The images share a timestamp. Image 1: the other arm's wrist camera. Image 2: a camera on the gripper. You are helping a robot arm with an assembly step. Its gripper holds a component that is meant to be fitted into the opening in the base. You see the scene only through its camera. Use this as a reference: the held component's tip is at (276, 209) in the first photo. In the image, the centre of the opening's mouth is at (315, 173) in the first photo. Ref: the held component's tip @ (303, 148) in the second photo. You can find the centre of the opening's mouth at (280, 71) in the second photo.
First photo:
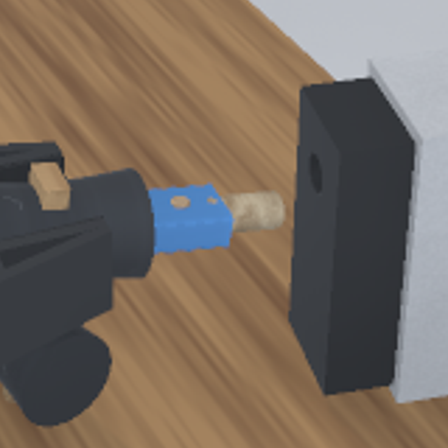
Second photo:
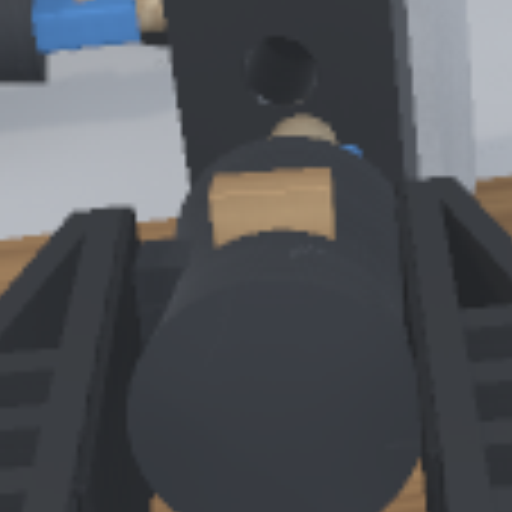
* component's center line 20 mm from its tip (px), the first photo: (152, 221)
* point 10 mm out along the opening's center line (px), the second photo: (261, 122)
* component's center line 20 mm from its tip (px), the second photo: (295, 234)
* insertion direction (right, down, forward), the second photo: [0.05, -0.49, 0.87]
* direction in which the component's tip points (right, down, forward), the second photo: [-0.06, -0.36, 0.93]
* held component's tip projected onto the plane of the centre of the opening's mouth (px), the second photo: (313, 113)
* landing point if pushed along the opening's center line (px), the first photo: (319, 203)

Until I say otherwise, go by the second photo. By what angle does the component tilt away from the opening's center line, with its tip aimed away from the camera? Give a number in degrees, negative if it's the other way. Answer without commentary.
10

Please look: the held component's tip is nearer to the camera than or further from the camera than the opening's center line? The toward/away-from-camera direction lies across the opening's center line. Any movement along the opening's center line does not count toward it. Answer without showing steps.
further

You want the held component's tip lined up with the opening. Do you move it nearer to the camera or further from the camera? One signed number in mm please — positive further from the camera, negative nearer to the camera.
-2.6

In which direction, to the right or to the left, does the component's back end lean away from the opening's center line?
right
